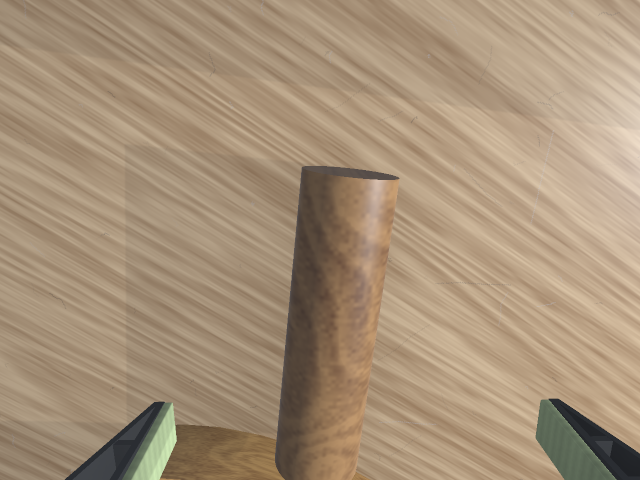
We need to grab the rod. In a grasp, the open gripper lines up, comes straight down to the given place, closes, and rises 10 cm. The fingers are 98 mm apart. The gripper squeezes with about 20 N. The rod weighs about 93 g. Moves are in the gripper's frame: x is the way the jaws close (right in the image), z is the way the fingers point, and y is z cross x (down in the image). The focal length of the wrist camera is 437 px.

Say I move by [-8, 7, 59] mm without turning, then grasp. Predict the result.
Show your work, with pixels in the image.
Open fingertips: [202, 341] and [444, 340]
Their height above the table: 31 mm
Way in: clear.
The fingers overlap it by 8 mm from their tips.
They meet a corner or a slope.
That's too steep for friction to hold.
Answer: It slips out of the fingers as they lift.

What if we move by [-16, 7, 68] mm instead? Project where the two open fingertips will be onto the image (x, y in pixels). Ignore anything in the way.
[190, 331] and [421, 330]

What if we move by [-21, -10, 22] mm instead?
[128, 349] and [439, 346]

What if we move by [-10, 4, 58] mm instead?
[197, 335] and [442, 333]

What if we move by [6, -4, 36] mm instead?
[223, 343] and [504, 341]

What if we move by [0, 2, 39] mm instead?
[209, 355] and [484, 353]
